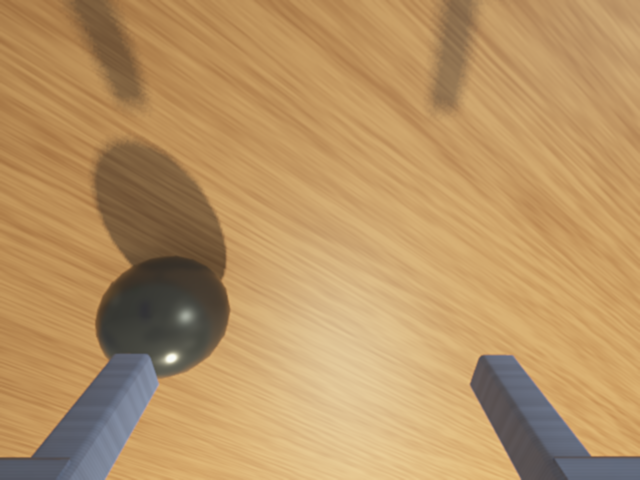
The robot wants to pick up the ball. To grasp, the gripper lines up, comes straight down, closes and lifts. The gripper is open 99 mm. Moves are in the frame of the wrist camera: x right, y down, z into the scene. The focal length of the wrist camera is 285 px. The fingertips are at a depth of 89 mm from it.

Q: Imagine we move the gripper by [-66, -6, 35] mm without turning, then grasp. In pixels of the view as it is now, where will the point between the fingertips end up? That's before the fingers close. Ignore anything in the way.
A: [163, 320]

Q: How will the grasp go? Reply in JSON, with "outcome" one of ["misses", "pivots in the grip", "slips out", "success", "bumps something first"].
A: {"outcome": "success"}

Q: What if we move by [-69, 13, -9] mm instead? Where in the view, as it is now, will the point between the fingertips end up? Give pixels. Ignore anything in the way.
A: [69, 431]

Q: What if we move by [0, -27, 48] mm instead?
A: [316, 267]

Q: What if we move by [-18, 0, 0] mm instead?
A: [258, 369]
